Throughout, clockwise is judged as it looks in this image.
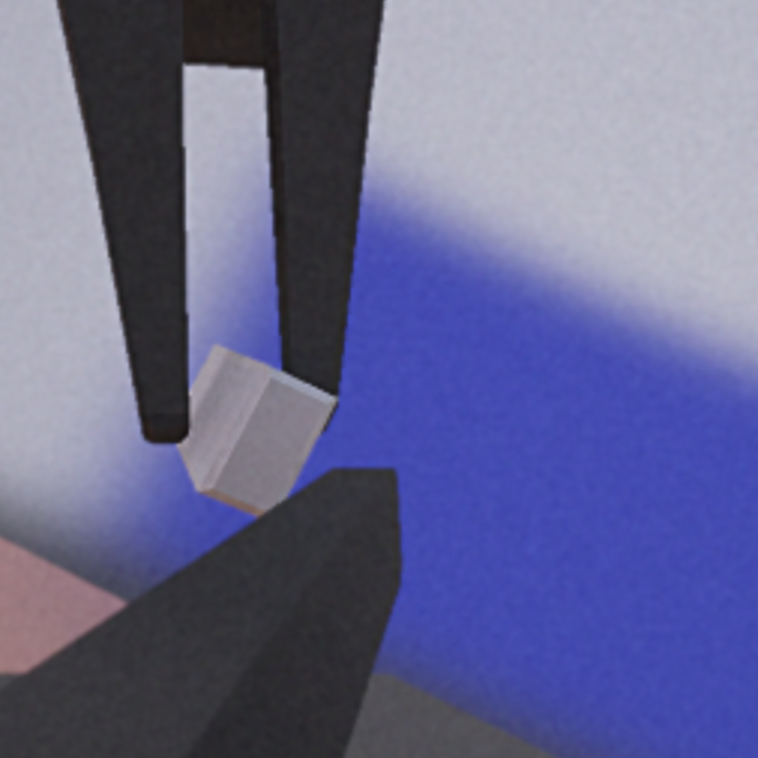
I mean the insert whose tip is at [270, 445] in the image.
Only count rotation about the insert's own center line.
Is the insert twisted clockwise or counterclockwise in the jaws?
clockwise
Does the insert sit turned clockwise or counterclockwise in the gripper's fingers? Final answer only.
clockwise
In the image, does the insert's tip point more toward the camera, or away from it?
toward
